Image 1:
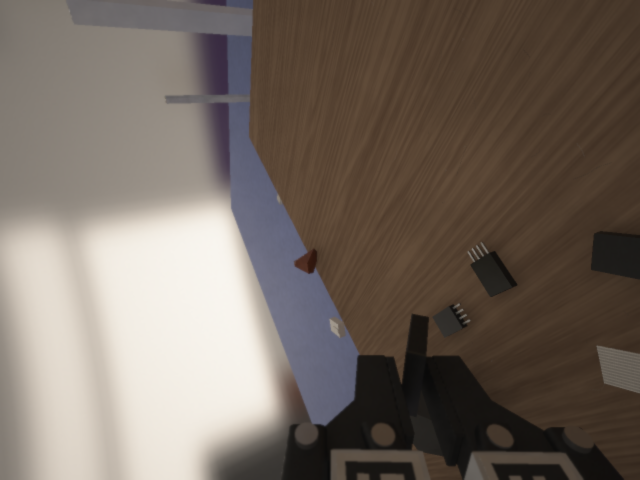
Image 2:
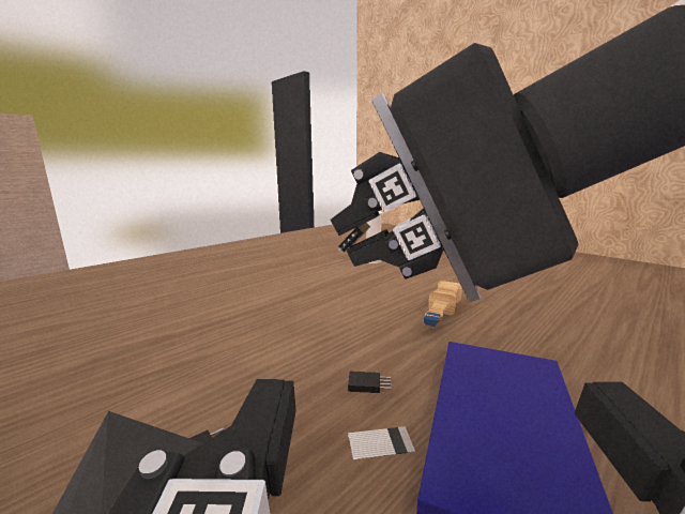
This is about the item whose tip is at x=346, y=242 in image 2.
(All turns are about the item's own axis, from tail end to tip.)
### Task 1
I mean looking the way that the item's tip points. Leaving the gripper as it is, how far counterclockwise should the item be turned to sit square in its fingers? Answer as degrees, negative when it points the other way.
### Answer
19
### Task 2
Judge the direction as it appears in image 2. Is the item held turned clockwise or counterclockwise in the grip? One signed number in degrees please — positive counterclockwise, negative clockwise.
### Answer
19
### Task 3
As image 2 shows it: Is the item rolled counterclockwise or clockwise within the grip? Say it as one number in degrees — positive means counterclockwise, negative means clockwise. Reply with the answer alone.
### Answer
19
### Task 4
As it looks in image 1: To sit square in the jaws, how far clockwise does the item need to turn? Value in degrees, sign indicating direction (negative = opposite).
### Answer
-19
